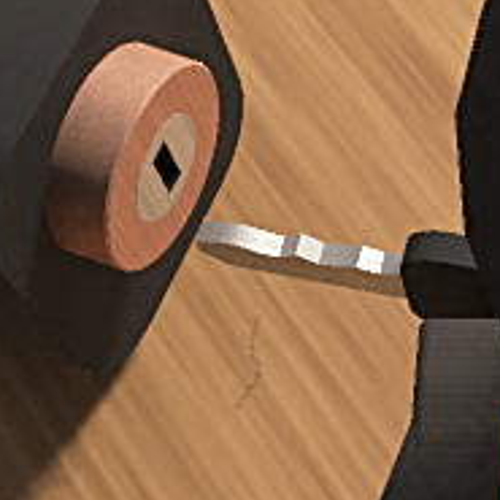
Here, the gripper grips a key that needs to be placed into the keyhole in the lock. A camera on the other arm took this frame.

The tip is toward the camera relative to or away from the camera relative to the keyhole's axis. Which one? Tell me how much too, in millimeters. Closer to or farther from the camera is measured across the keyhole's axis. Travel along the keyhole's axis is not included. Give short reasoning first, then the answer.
Tip at [200, 236], keyhole at [166, 167]
Gap along the axis ≈ 10.8 mm
Pushed straight in, it lands at [122, 208]
Its miss has a component of 27.4 px toward the camera
Scale that way ≈ 3.25 px/mm
Offset = 27.4 / 3.25 = 8.4 mm
So: Toward, 8.4 mm

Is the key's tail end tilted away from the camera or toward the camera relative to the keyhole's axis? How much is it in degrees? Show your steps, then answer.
If it were straight, the key would be seen about 69° from end-on
It's seen about 72° from end-on
Its tail end leans 72 - 69 = 3° away from the camera, so its tip points toward the camera
So: Away, 3 degrees

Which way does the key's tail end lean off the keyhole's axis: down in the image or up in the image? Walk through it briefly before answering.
Tip at [200, 236]
30 mm back along its center line: [440, 282]
If it were straight, that would be at [428, 316]
The difference has a component of 36.6 px up in the image
At about 8.47 px/mm, that's 36.6 / 8.47 = 4.3 mm
Its tail end leans asin(4.3 / 30) = 8° that way, so its tip points down in the image
So: Up
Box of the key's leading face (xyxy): [195, 222, 206, 251]
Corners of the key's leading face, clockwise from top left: [201, 222], [206, 231], [200, 251], [195, 242]
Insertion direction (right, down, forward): [-0.93, -0.31, 0.19]
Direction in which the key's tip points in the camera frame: [-0.98, -0.18, 0.12]
